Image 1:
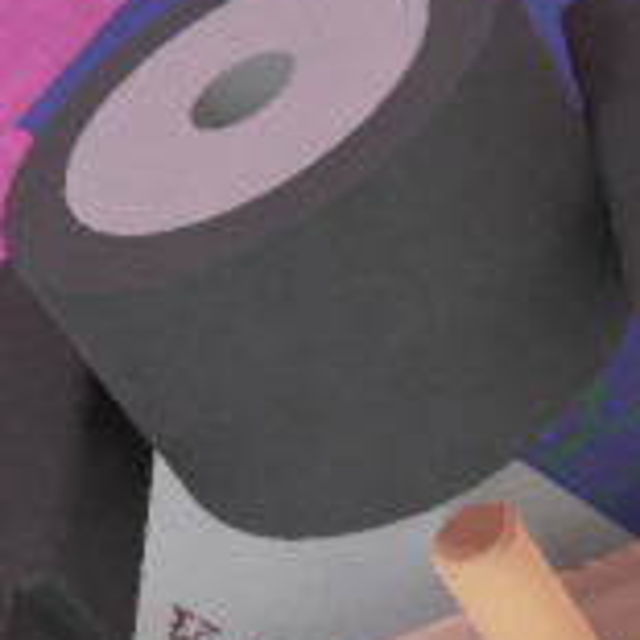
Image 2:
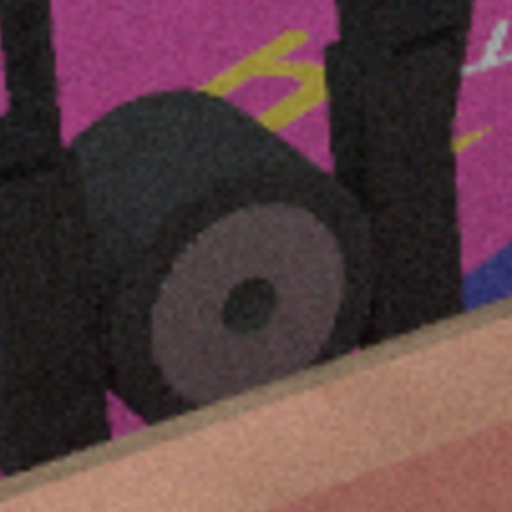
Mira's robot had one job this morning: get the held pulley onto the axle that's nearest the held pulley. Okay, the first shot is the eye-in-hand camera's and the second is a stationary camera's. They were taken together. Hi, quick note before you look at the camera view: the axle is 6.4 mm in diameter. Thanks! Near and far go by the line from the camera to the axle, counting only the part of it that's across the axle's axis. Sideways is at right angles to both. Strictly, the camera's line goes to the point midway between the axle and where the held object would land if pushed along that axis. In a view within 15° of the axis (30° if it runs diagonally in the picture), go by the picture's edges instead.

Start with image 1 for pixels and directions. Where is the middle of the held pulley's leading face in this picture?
x=406, y=340
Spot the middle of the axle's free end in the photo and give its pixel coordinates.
x=469, y=532
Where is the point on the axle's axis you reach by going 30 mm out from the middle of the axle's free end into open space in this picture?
x=246, y=205
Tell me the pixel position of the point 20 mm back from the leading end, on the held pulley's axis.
x=244, y=93
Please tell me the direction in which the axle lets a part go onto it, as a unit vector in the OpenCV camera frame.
[0.47, 0.75, 0.47]
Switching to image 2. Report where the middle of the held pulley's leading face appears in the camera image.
x=249, y=307
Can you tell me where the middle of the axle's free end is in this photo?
x=305, y=403
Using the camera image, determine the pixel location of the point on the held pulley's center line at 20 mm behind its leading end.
x=153, y=229
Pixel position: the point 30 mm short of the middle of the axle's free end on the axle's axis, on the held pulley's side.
x=155, y=279
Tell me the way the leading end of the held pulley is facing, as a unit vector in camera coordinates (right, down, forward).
[0.47, 0.34, -0.82]
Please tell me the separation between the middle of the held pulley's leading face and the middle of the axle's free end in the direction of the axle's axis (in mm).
17.3 mm
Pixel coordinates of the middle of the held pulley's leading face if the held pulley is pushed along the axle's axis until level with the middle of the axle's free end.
x=339, y=380
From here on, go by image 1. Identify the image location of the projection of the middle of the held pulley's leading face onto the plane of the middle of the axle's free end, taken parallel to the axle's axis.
x=526, y=523
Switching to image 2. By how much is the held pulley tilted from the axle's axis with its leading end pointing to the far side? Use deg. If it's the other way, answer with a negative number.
0.0
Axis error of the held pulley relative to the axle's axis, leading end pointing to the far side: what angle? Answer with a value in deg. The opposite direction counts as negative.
0.0
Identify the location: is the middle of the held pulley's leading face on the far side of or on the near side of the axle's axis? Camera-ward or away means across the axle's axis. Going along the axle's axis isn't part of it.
Far side
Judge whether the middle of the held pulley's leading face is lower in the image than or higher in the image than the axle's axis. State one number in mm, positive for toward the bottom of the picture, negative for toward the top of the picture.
-3.9
